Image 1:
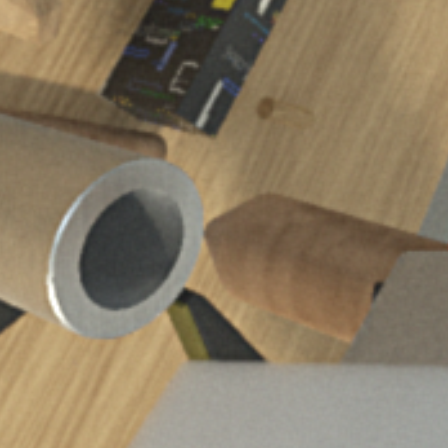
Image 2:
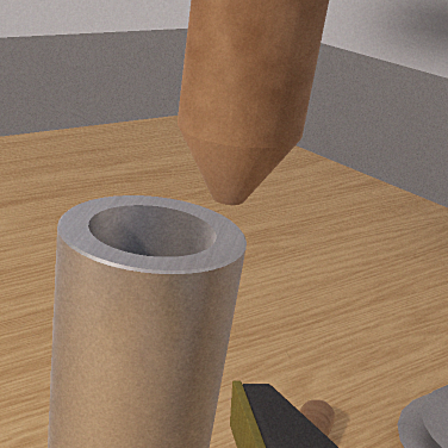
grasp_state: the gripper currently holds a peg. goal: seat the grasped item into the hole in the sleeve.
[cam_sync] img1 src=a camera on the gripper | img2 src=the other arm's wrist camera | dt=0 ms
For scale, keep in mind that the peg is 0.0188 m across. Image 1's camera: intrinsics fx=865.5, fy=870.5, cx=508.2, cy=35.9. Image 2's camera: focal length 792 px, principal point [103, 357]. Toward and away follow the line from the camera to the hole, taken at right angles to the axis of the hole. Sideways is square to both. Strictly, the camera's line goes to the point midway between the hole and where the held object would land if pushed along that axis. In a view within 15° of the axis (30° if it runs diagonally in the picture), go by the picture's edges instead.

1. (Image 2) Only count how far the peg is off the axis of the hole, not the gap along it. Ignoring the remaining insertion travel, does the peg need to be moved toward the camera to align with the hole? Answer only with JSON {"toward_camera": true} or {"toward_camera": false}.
{"toward_camera": false}
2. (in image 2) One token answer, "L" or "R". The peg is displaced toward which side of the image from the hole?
R
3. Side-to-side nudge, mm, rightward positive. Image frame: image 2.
-11 mm
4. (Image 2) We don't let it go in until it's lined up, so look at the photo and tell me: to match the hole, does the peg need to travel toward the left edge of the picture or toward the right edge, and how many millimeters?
Toward the left edge, 11 mm
